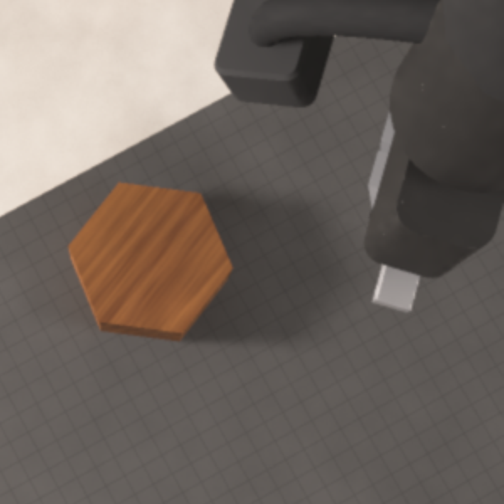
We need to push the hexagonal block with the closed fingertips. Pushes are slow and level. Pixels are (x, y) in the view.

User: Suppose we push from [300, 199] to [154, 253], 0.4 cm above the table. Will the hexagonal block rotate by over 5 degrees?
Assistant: Yes
